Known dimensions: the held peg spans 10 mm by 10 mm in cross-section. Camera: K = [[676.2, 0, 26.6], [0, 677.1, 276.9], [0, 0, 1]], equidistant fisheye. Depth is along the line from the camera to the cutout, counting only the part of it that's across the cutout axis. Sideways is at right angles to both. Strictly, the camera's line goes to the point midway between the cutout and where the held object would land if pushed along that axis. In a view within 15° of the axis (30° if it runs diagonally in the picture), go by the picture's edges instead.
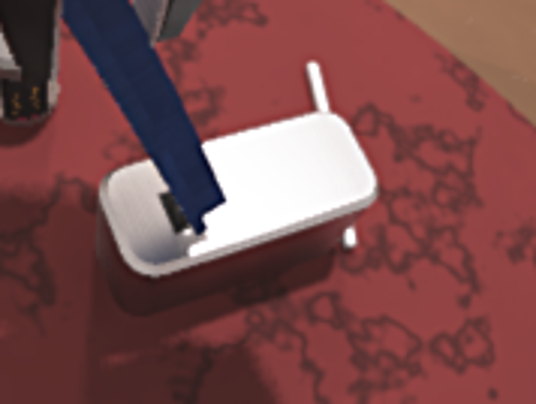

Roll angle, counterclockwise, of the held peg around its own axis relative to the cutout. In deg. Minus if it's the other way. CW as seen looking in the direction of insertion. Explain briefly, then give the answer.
Across its lower end, its midline runs from [187, 220] to [225, 196]
Matched to the cutout, that would run from [186, 219] to [226, 198]
So it's rolled about 5° counterclockwise
=> 5
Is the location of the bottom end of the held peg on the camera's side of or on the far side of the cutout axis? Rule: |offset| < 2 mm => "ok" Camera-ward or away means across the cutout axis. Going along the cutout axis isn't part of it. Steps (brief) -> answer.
Lower end at [206, 208], cutout at [187, 206]
Gap along the axis ≈ 11.3 mm
Pushed straight in, it lands at [197, 229]
Its miss has a component of 17.5 px towards the camera
Scale that way ≈ 3.8 px/mm
Offset = 17.5 / 3.8 = 4.6 mm
=> Camera's side
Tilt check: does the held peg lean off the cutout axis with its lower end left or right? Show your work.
Lower end at [206, 208]
50 mm back along its center line: [121, 53]
If it were straight, that would be at [262, 67]
The difference has a component of 139.0 px left
At about 6.37 px/mm, that's 139.0 / 6.37 = 21.8 mm
Its top leans asin(21.8 / 50) = 26° that way, so its lower end points right
=> Right
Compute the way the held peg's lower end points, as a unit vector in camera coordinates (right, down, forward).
[0.47, 0.42, 0.77]
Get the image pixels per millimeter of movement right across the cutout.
4.2
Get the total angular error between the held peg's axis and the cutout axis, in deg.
26
